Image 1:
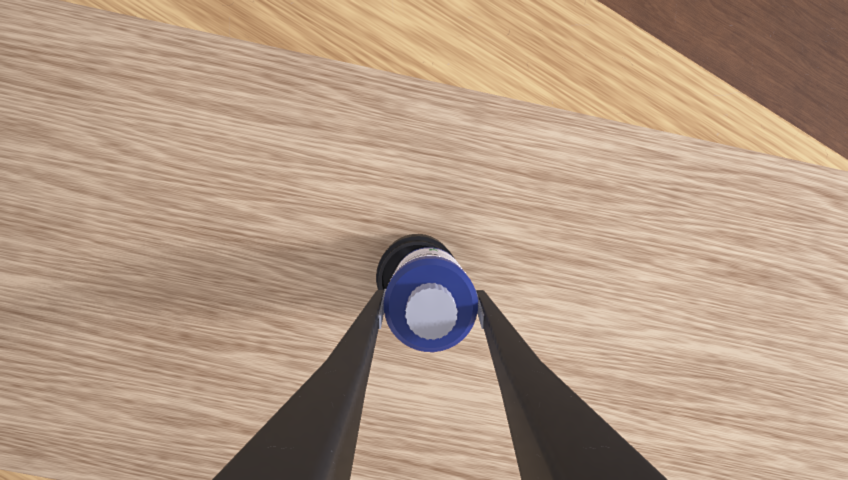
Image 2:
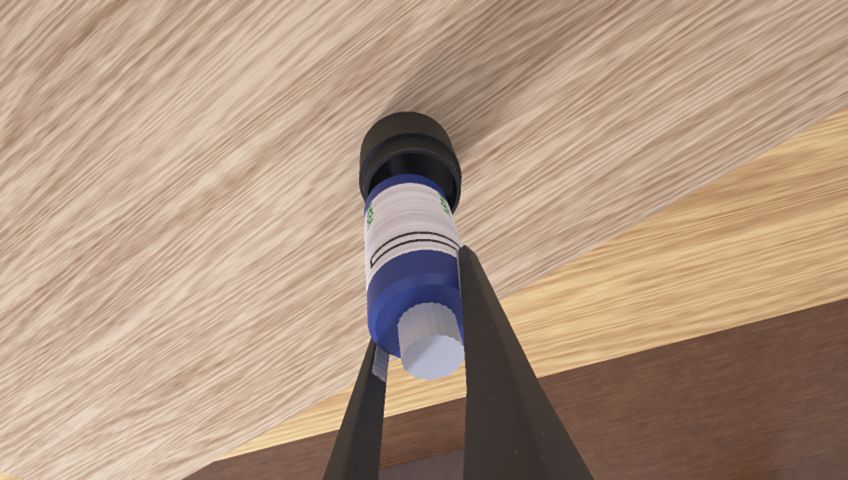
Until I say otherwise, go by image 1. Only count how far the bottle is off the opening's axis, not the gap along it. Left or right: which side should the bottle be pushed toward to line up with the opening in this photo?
left
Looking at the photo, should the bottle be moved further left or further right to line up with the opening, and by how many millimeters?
Further left, 5.2 mm
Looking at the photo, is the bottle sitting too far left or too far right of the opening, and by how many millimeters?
Too far right, 5.2 mm
